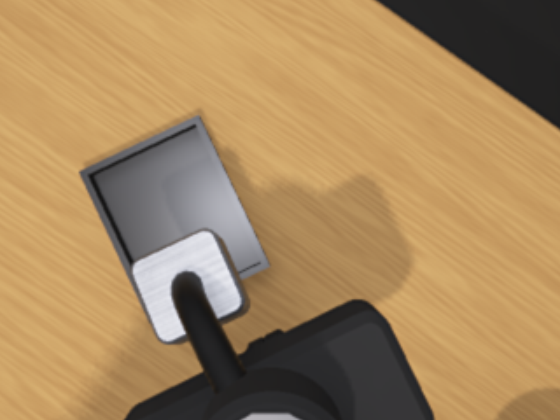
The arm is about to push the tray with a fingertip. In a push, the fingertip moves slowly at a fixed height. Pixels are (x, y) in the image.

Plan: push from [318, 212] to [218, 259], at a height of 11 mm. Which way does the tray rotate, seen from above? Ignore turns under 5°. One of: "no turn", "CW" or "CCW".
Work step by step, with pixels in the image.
In the image, it goes mostly left.
The center of mass is at [176, 218].
The push's line passes below the center of mass.
Pushing left, below the center of mass, turns it clockwise.
Answer: CW
